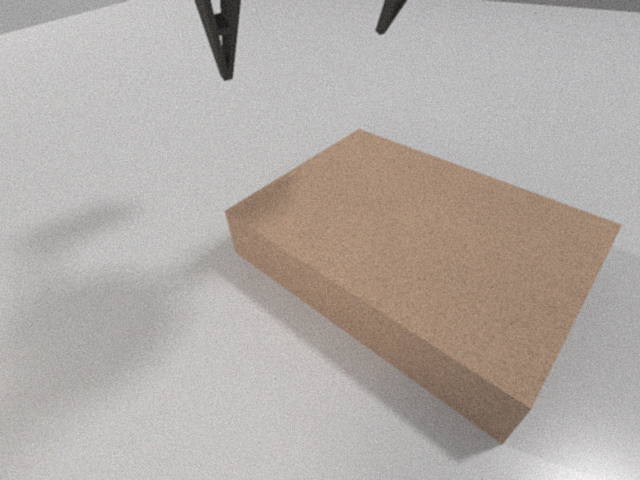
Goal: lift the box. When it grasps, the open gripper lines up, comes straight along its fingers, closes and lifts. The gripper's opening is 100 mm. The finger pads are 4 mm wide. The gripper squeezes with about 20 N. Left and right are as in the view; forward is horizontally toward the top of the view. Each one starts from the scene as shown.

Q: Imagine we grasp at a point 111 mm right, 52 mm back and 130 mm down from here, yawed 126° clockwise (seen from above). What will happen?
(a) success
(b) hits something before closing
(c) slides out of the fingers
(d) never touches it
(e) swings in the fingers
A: b

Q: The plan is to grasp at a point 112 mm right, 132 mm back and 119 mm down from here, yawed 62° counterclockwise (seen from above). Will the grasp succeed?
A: No

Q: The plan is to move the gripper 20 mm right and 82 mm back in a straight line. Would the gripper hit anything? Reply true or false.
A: false

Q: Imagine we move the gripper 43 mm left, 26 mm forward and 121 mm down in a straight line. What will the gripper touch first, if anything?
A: The box

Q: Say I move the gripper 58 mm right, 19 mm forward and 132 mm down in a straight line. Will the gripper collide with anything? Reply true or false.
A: true
